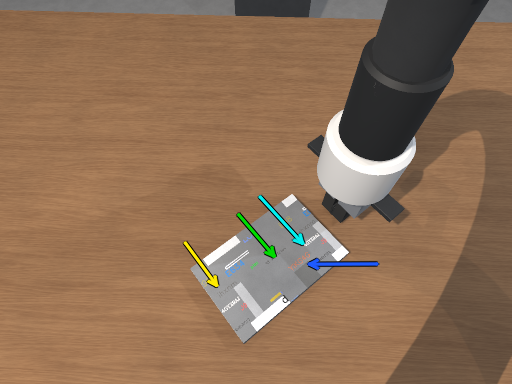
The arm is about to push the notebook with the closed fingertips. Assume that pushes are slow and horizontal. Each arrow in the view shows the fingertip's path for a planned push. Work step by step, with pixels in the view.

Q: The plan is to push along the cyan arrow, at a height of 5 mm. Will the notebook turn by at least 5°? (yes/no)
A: Center of mass: (270, 262)
Path: (260, 196) to (302, 243)
Looking along the push, its line passes 41 mm left of the center of mass.
Pushing on the left turns it clockwise.
Answer: yes
